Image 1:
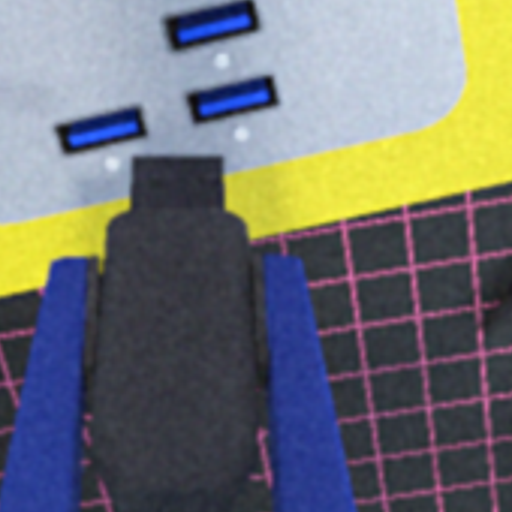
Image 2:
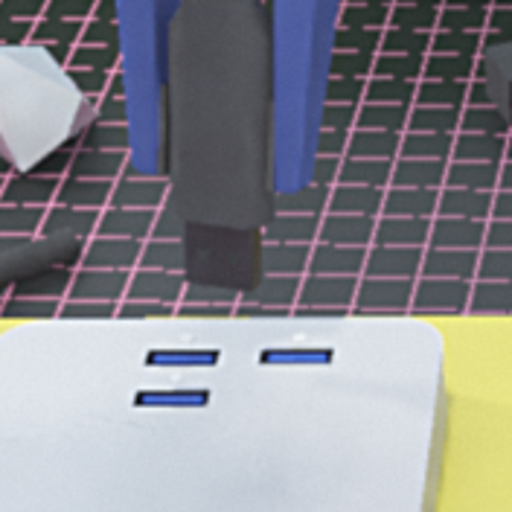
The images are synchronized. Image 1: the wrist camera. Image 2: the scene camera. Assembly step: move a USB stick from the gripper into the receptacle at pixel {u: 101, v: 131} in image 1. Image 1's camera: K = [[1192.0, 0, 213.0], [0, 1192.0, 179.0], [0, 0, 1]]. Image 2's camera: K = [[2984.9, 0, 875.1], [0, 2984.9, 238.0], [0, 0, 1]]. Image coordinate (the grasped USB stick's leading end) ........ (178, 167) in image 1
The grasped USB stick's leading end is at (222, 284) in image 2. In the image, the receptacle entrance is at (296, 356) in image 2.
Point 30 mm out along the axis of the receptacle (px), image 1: (88, 246)
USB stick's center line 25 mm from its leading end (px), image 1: (176, 311)
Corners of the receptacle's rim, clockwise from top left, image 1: (53, 125), (139, 105), (148, 136), (64, 156)
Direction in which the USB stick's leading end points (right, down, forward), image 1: [-0.01, -0.67, 0.74]
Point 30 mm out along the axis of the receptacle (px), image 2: (281, 207)
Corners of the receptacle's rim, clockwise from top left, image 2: (260, 348), (335, 348), (331, 365), (257, 365)
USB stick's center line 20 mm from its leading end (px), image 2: (223, 171)
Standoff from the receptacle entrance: 14.6 mm
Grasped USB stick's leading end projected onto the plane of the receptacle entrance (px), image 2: (231, 355)
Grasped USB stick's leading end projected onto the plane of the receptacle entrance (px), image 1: (177, 116)
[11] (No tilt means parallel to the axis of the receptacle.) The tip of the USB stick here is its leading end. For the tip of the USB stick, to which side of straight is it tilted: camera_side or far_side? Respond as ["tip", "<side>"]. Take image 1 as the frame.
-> ["tip", "camera_side"]
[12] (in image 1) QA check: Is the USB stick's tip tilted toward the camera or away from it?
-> The tip is tilted 12° toward the camera.
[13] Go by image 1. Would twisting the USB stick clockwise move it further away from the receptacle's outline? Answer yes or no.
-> Yes
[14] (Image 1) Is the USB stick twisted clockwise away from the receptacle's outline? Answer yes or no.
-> Yes
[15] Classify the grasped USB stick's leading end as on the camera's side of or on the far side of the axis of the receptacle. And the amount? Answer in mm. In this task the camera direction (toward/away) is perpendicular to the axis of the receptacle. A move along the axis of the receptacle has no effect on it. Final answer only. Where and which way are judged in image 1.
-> 2.9 mm to the camera's side
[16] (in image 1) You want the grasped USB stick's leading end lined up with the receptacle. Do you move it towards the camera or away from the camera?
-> Away
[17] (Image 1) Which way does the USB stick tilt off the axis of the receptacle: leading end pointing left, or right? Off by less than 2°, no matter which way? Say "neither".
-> neither
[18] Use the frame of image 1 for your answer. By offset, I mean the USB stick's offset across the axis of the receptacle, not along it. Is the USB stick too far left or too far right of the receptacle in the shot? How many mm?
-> Right, 10.7 mm
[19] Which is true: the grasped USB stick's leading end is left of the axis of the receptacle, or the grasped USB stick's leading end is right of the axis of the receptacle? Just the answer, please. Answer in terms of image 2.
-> Left
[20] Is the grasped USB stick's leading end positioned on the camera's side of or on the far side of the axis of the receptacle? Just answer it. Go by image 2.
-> Far side
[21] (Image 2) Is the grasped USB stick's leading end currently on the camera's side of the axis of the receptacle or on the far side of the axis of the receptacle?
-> Far side
